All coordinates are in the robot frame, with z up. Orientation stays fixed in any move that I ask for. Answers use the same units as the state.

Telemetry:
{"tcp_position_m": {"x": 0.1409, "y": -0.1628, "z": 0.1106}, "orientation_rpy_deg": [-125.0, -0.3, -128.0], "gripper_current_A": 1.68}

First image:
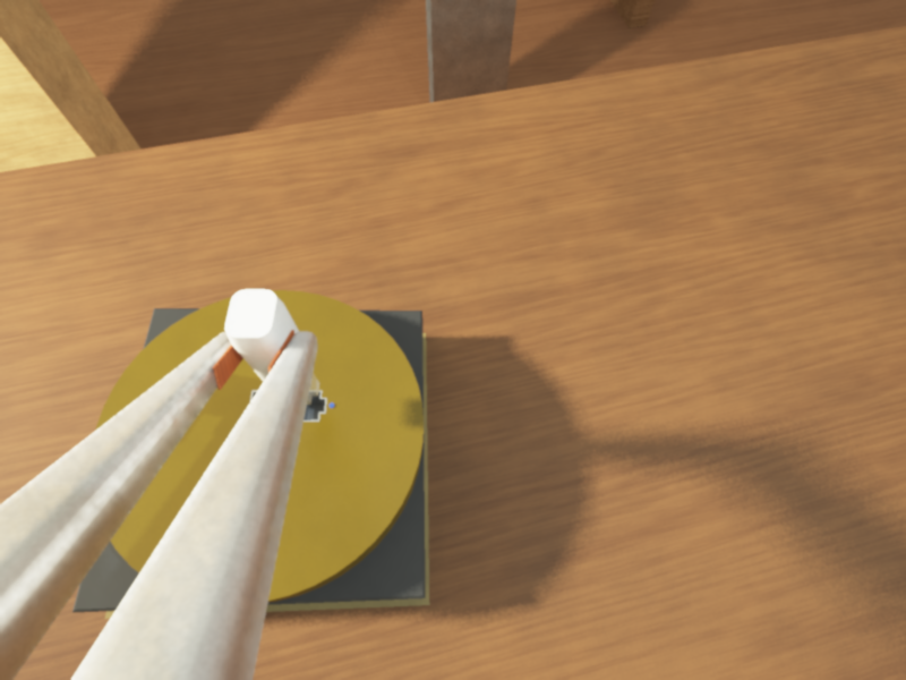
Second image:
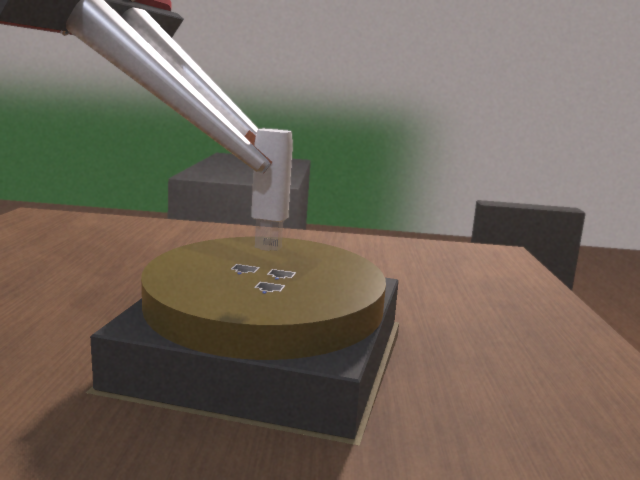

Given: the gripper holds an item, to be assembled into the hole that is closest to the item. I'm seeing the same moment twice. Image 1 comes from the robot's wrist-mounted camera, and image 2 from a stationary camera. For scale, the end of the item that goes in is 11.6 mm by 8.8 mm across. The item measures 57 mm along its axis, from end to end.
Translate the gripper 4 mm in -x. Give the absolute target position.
{"x": 0.1369, "y": -0.1628, "z": 0.1106}
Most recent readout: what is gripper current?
1.68 A
